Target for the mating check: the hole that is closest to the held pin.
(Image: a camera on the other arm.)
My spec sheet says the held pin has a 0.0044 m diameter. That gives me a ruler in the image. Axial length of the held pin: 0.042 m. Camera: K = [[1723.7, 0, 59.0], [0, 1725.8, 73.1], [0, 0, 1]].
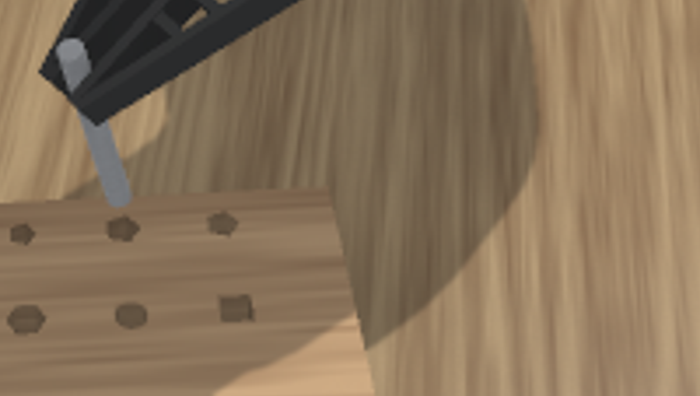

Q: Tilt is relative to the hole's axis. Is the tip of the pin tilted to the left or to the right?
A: The tip is tilted to the right.
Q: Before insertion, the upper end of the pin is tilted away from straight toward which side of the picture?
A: Left
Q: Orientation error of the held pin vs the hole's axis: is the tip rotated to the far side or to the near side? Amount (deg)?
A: 8° to the far side
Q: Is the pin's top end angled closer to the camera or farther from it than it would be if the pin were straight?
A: It's angled closer to the camera.
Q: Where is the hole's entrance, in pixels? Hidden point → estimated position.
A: (131, 314)
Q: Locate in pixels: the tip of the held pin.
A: (119, 197)
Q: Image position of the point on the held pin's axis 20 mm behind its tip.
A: (97, 131)
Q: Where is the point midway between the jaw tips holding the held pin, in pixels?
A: (67, 99)
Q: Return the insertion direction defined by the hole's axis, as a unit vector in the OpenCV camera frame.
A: [0.02, 0.72, 0.69]
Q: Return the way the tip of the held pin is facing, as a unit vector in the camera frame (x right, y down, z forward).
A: [0.21, 0.61, 0.77]
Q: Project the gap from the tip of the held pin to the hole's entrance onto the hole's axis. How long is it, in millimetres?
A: 33.3 mm
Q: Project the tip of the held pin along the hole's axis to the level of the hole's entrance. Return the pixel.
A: (117, 315)
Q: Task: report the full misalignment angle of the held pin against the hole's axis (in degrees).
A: 14
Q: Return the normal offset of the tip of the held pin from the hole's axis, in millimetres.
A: 2.6
